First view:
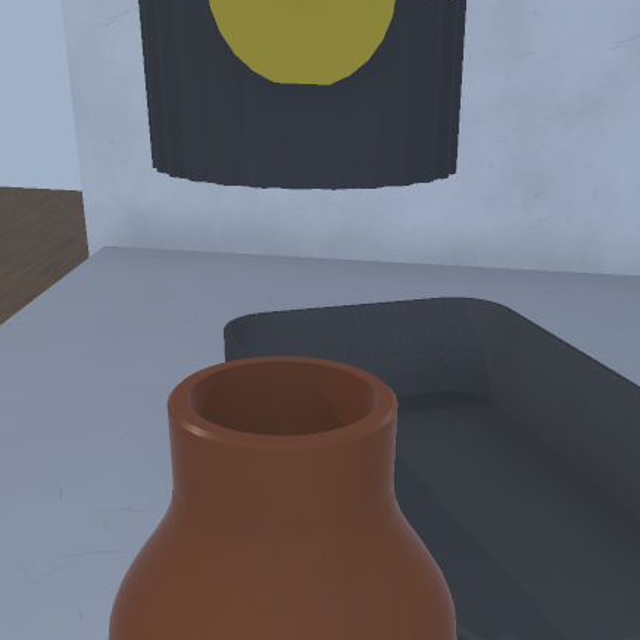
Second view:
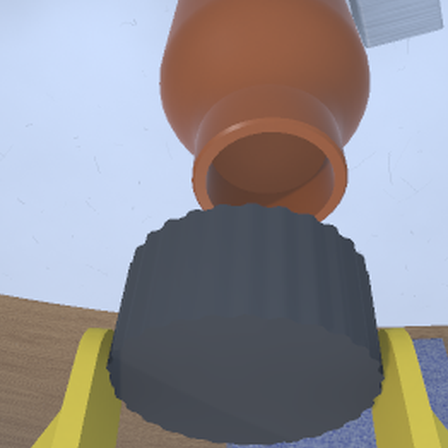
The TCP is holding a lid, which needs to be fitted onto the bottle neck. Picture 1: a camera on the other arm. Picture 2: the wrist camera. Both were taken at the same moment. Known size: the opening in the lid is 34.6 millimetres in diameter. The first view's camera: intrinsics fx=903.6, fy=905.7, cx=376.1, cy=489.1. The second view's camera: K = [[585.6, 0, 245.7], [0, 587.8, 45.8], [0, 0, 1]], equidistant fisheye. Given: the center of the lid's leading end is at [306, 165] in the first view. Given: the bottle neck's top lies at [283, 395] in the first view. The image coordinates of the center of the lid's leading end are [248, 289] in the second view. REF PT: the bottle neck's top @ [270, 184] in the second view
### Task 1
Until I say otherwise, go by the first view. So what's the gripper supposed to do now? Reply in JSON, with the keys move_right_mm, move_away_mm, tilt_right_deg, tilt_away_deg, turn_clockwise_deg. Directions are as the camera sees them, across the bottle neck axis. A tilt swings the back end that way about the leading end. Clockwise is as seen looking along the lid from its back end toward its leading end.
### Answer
{"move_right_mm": -3.2, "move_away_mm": -4.6, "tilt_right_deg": 1, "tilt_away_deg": -2, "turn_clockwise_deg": 0}

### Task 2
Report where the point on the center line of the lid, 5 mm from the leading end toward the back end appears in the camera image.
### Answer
[306, 124]

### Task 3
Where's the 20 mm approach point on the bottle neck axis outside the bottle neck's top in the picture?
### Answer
[282, 256]

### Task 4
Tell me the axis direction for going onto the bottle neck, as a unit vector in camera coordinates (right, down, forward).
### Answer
[-0.04, 0.88, 0.48]

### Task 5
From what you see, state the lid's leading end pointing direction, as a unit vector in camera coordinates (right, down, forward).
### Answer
[-0.02, 0.89, 0.46]

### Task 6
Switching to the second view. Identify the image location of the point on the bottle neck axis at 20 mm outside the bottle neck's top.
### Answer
[273, 254]

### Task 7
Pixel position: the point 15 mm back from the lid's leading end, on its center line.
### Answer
[245, 365]

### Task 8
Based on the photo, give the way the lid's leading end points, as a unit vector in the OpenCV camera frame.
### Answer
[0.03, -0.46, 0.89]

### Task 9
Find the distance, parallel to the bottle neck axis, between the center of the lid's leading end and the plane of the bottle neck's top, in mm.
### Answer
31 mm

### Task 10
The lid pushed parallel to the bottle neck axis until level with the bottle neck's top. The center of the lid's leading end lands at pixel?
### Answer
[248, 173]

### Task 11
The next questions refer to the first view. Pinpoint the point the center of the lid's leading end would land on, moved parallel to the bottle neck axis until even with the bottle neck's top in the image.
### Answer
[305, 383]
